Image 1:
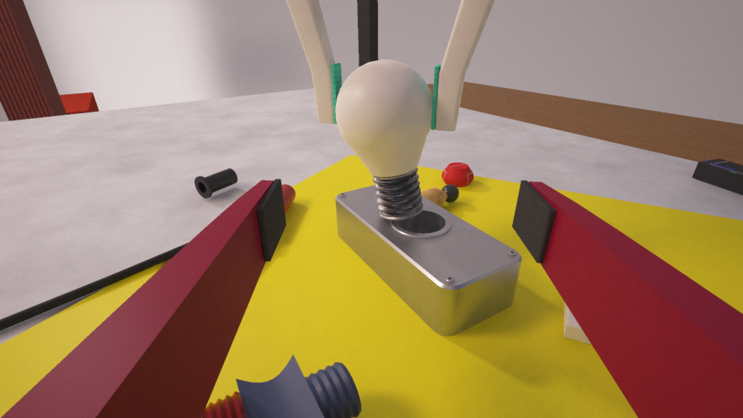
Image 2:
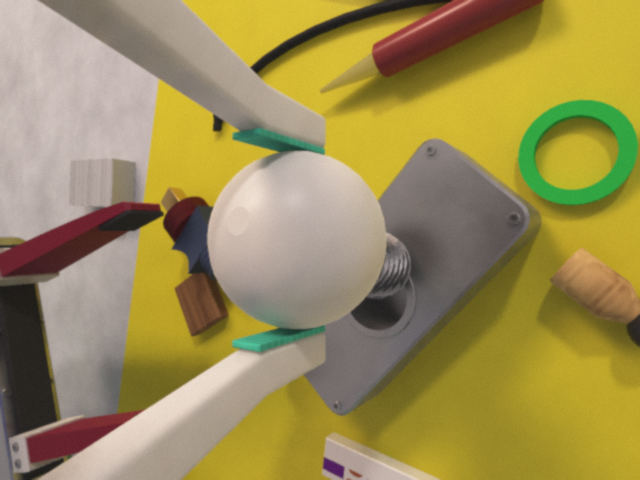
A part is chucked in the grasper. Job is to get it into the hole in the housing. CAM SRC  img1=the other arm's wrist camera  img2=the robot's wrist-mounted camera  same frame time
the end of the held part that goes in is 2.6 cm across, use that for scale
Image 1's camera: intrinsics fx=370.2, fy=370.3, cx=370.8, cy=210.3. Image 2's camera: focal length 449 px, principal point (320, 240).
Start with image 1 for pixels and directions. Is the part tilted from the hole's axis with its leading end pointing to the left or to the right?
Right

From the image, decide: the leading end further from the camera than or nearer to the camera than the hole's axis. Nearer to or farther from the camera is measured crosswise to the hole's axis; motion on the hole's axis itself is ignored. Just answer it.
Further

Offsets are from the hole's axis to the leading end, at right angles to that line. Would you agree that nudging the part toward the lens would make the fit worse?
No

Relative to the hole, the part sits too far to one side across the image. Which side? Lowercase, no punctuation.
left

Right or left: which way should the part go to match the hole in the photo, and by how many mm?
Right, 11.1 mm

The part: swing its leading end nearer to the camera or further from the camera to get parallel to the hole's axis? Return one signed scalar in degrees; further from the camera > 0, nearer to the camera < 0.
3

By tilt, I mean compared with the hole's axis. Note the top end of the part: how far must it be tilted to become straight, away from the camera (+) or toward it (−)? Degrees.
-3°
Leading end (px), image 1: (401, 211)
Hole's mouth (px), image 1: (420, 221)
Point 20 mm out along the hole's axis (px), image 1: (422, 188)
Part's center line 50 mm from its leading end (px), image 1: (386, 125)
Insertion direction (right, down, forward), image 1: [0.02, 0.89, 0.45]
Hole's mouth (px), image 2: (374, 296)
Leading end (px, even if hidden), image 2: (381, 266)
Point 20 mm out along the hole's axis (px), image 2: (349, 301)
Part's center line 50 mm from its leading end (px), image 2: (310, 244)
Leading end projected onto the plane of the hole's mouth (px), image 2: (384, 266)
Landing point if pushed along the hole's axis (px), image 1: (401, 215)

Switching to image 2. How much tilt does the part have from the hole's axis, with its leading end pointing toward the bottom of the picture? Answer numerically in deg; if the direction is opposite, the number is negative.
10
